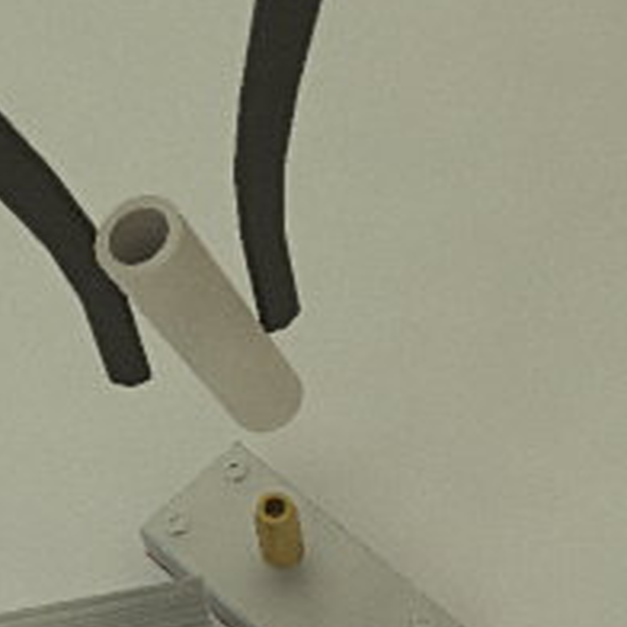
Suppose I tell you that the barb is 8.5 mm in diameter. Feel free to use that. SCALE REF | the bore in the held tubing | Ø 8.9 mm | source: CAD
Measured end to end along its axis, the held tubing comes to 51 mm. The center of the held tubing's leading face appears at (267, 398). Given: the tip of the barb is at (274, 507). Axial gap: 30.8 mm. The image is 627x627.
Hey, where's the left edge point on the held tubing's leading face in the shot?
(231, 410)
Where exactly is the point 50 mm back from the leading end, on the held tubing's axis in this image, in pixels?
(141, 240)
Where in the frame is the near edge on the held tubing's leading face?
(273, 431)
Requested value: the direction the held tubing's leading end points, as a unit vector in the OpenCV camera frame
[0.33, 0.37, 0.87]
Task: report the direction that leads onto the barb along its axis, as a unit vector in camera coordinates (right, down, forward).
[0.09, 0.50, 0.86]
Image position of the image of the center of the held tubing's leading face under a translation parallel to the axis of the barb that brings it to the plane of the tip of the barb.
(283, 491)
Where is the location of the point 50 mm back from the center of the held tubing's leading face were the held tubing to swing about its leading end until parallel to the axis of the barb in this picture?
(231, 193)
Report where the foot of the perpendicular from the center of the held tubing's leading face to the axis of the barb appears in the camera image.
(257, 416)
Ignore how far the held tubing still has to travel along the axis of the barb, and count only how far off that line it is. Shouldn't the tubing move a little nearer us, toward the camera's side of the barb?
Yes
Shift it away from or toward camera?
Toward
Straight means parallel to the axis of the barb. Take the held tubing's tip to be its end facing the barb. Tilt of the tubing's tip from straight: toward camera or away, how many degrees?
Away, 4°
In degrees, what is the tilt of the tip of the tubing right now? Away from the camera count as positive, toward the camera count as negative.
+4°
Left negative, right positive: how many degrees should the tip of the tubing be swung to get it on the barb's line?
-15°
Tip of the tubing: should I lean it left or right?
Left.
